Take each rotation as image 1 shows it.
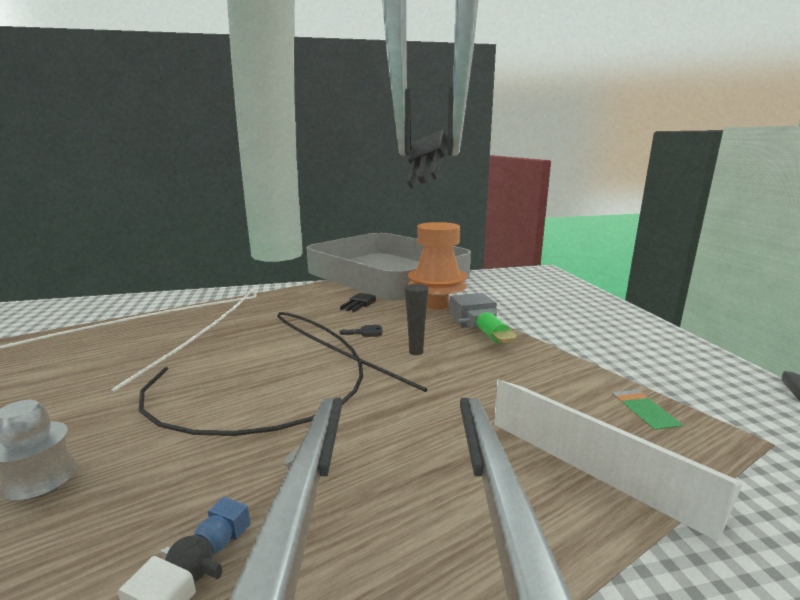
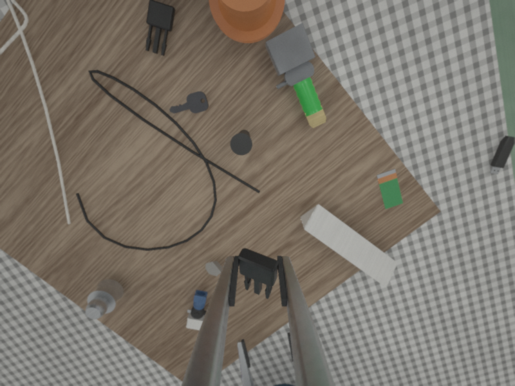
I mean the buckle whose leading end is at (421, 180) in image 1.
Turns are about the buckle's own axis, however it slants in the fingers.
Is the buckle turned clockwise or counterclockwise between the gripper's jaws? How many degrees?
Counterclockwise, 24 degrees
